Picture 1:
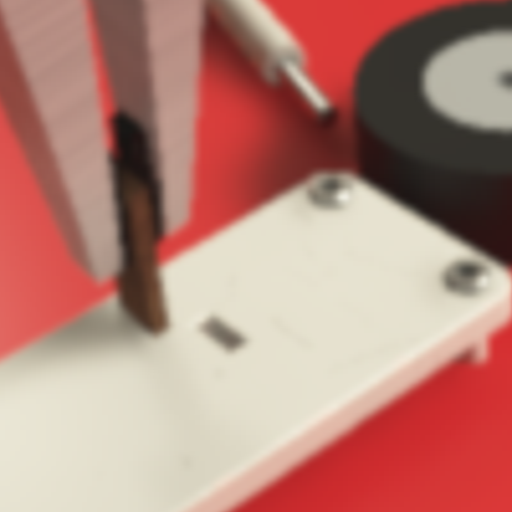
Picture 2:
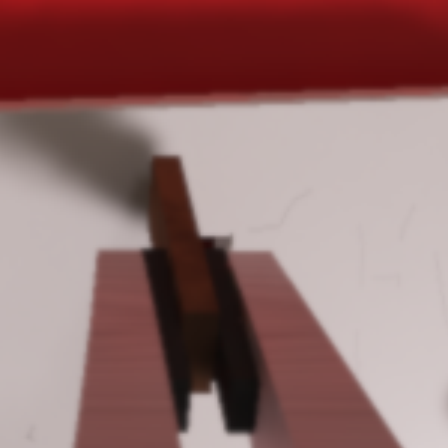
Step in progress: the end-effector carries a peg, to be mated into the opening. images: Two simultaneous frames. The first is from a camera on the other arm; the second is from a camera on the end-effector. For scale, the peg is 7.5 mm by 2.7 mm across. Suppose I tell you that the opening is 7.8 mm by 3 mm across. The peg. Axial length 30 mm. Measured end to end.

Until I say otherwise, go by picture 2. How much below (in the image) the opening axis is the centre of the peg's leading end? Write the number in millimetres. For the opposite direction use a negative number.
-9
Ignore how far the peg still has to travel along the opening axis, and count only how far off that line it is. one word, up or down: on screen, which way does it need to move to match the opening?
down
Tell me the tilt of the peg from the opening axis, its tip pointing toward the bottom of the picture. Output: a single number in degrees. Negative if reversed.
-13
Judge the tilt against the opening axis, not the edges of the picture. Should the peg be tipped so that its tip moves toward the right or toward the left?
Its tip should move toward the left.
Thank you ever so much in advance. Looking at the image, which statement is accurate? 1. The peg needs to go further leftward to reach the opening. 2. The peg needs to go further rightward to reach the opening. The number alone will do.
2
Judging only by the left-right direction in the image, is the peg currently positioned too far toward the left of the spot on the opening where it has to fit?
Yes
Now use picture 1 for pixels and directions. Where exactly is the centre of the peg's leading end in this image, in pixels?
(144, 316)
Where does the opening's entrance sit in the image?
(220, 332)
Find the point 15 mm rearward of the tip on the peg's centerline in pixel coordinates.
(132, 248)
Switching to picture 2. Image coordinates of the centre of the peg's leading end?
(163, 191)
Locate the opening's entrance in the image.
(214, 274)
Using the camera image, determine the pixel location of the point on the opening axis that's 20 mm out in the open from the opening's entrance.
(278, 335)
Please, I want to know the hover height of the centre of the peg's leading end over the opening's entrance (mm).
1
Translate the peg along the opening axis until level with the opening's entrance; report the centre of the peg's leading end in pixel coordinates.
(160, 189)
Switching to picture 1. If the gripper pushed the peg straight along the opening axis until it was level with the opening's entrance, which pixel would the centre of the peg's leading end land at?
(146, 322)
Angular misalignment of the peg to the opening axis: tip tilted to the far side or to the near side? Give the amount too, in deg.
15° to the far side
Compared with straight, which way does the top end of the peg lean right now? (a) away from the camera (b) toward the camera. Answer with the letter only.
b
